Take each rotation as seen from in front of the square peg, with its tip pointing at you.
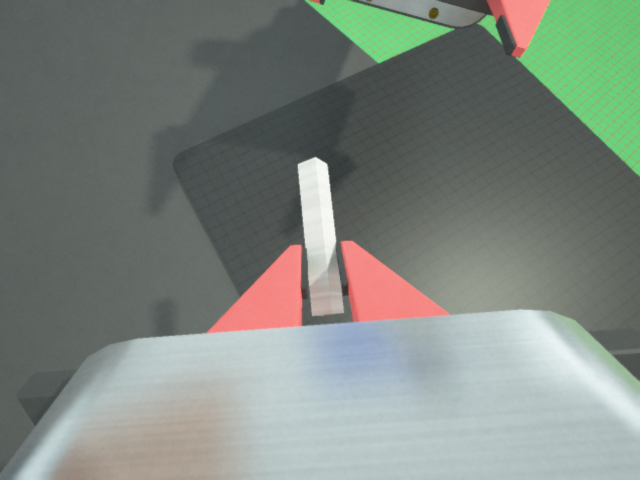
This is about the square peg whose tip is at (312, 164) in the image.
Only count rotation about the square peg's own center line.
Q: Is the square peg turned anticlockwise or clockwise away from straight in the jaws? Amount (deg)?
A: Clockwise, 32 degrees
